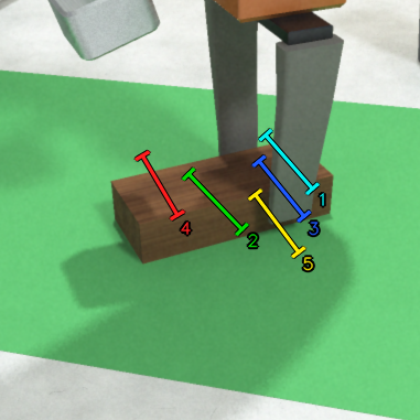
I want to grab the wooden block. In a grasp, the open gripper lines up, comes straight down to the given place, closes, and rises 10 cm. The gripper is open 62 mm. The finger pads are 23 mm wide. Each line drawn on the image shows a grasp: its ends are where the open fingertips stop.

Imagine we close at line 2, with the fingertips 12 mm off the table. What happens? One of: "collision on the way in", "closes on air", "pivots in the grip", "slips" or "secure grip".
secure grip
